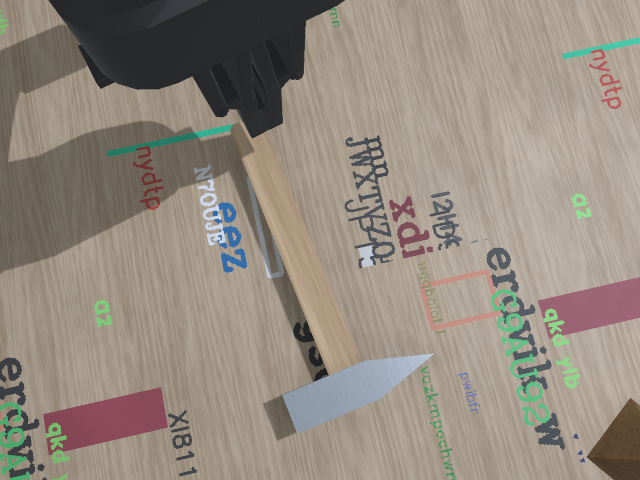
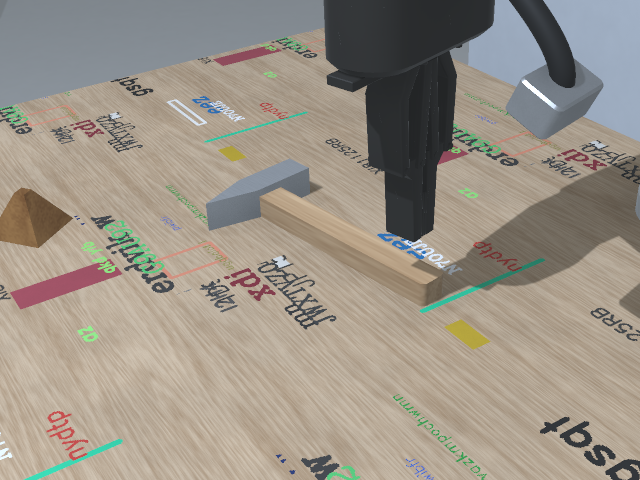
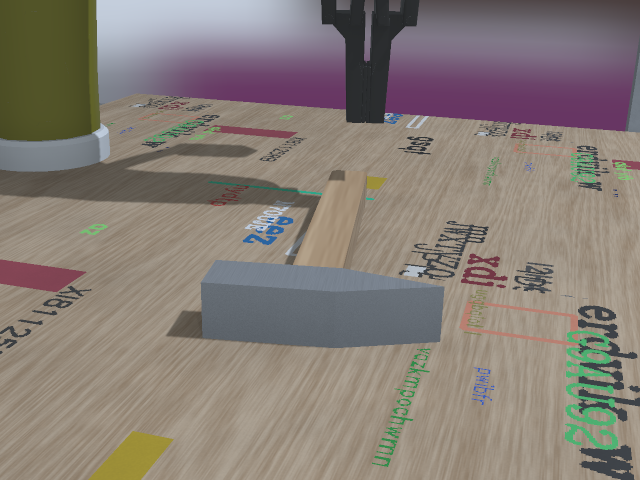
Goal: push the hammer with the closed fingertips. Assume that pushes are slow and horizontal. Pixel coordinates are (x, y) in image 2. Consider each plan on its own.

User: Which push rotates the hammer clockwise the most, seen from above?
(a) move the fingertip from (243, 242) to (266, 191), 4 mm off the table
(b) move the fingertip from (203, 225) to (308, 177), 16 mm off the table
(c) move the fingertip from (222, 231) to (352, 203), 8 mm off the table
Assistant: (a)
